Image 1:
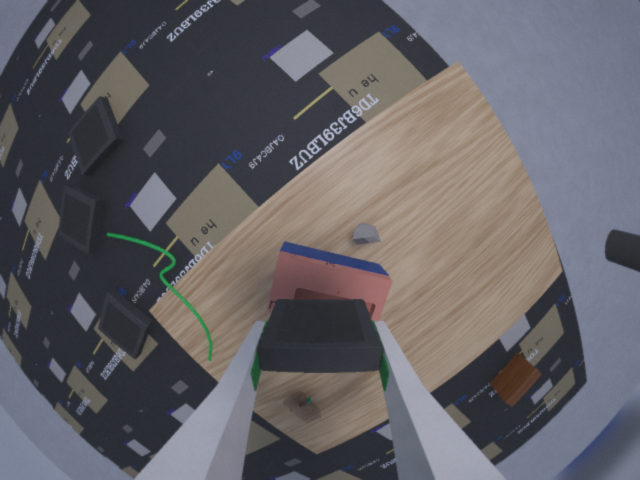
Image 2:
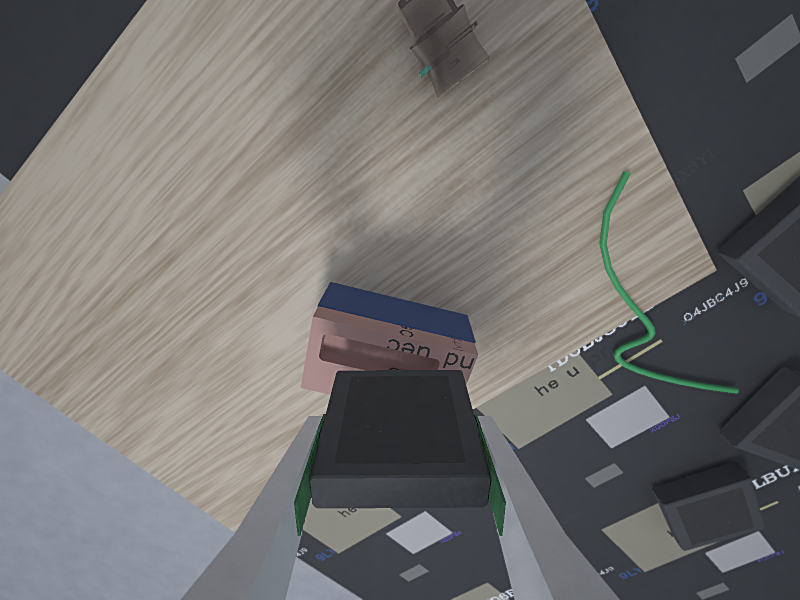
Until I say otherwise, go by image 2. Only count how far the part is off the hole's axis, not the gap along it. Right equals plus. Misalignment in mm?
10.4 mm
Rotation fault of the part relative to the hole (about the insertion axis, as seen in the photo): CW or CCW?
CCW
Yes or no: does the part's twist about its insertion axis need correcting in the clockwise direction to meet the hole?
Yes
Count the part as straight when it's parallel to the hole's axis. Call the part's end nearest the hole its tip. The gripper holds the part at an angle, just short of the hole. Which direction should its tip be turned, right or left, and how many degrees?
Right, 2 degrees
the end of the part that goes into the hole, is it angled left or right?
left
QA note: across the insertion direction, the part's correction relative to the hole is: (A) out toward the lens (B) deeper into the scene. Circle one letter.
A
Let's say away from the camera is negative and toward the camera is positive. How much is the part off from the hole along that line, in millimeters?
-2.6 mm
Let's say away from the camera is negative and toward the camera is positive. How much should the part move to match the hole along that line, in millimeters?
+2.6 mm
